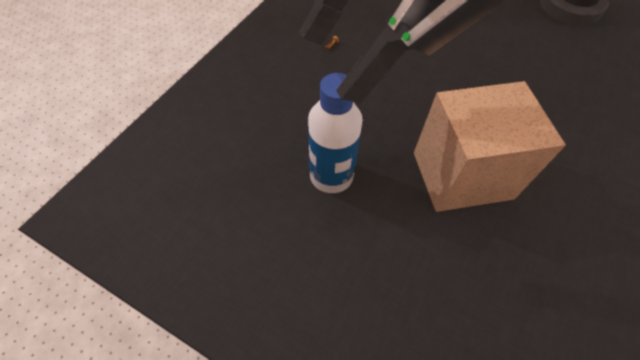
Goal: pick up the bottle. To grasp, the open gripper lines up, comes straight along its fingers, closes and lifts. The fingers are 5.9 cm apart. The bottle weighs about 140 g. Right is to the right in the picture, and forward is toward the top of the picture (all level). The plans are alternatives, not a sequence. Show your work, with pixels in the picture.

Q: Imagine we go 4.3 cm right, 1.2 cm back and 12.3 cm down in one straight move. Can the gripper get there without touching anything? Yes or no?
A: Path of the gripper's tip: (328, 66) to (367, 170)
Height above the table: 15.7 cm to 3.3 cm
After 5.7 cm, a finger hits the bottle at (334, 95).
Answer: No

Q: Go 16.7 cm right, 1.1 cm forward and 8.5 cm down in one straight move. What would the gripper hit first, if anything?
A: Path of the gripper's tip: (328, 66) to (499, 129)
Height above the table: 15.7 cm to 7.2 cm
After 12.1 cm, a finger hits the box at (476, 137).
Answer: The box
